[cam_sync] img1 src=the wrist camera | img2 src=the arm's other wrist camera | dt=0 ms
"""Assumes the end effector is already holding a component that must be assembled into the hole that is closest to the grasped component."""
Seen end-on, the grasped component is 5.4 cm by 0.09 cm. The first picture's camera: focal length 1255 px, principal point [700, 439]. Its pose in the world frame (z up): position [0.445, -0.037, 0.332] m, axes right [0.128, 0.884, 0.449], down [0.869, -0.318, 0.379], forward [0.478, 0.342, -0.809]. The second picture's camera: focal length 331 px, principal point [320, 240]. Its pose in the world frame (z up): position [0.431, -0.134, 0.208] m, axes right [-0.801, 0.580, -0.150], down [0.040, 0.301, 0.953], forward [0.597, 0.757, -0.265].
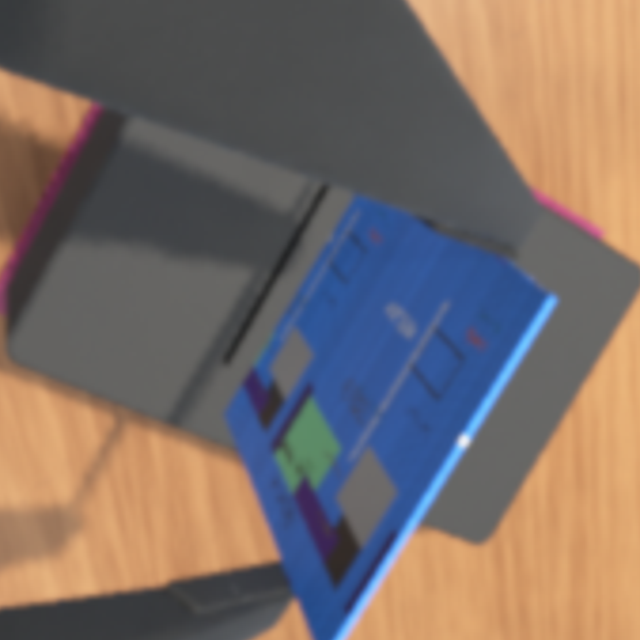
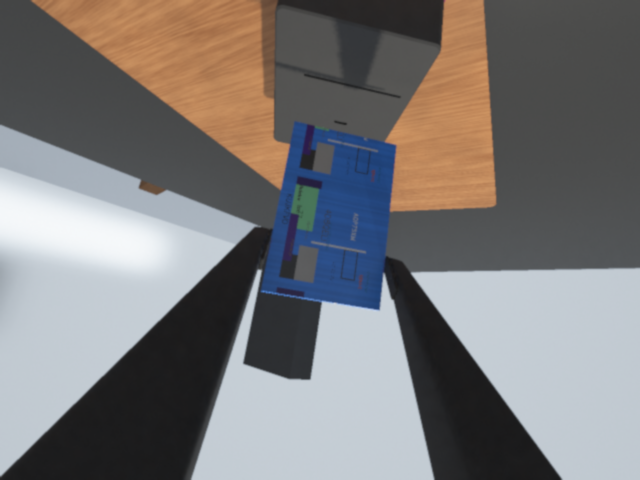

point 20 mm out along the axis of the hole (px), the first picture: [309, 276]
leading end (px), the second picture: [346, 133]
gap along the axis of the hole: 32.5 mm
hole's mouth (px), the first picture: [289, 249]

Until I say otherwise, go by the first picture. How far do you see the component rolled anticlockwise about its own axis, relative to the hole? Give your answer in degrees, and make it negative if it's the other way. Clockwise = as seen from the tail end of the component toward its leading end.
-1

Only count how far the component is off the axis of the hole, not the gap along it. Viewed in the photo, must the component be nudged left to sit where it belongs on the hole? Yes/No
No

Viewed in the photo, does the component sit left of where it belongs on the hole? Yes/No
Yes
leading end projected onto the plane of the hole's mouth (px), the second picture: [354, 81]
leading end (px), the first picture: [302, 287]
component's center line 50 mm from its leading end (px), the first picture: [368, 383]
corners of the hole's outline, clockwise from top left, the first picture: [352, 131], [359, 135], [229, 364], [221, 360]
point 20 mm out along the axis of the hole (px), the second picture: [348, 117]

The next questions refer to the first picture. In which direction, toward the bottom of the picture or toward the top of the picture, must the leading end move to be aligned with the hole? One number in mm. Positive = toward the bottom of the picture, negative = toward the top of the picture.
2.0

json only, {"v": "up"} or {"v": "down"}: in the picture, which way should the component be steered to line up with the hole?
{"v": "down"}
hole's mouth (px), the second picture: [353, 86]
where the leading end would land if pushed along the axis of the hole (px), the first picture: [271, 241]
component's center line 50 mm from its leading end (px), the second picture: [332, 225]
